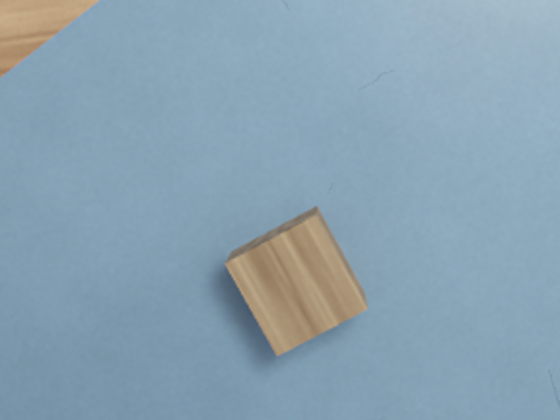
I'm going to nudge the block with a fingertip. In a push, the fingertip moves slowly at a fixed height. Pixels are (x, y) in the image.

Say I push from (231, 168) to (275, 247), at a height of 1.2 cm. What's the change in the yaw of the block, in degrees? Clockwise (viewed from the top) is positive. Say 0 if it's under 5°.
0

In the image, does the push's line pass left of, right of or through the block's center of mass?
Through it

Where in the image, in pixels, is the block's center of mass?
(297, 279)

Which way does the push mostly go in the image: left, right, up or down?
down
